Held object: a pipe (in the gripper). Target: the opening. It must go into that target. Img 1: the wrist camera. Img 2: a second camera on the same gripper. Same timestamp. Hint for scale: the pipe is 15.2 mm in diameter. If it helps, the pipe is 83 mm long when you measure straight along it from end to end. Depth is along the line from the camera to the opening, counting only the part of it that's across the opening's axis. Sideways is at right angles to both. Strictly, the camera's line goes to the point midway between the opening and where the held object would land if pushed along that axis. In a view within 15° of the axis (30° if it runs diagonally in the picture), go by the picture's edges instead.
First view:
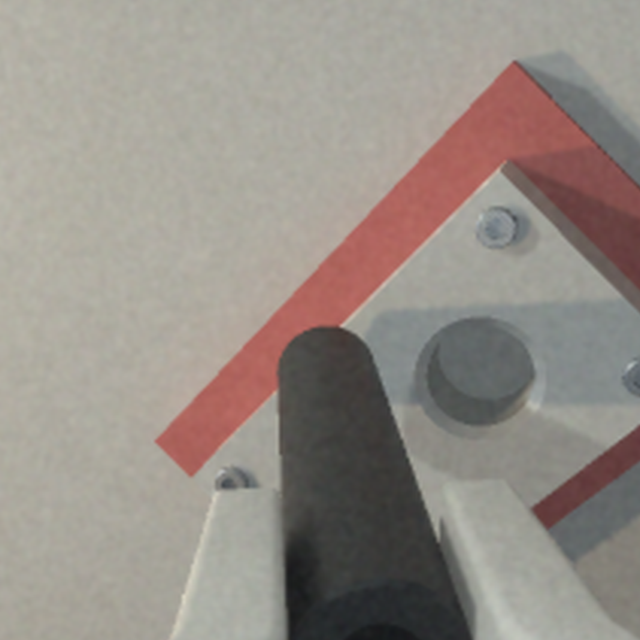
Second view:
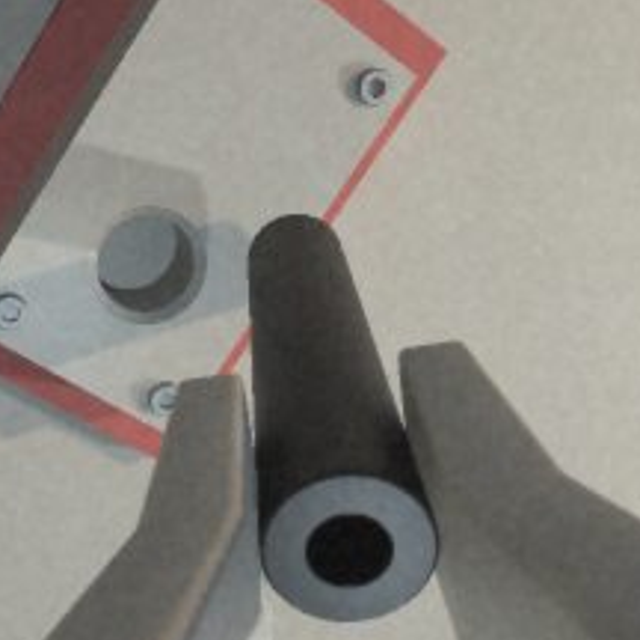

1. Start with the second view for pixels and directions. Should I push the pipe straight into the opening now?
Not yet. Tilt the pipe's back end 15.7° to the right and 2.8° toward the top of the picture, pivoting on its tip. Shift the pipe 22.4 mm to the left and 1.7 mm toward the bottom of the picture. Then guide it straight in.
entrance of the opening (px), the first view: (478,379)
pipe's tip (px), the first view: (325,373)
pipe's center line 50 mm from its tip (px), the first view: (350,502)
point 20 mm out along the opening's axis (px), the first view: (464,421)
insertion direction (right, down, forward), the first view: [0.34, -0.39, 0.86]
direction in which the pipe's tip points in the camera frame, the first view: [0.07, -0.40, 0.92]
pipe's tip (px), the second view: (295,260)
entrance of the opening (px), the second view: (148,266)
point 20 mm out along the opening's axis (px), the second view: (174,301)
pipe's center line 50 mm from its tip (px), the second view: (319,390)
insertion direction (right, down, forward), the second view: [-0.20, -0.35, 0.92]
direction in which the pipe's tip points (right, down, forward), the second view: [0.07, -0.40, 0.92]
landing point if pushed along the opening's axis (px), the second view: (280,249)
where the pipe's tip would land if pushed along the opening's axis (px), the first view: (336,360)
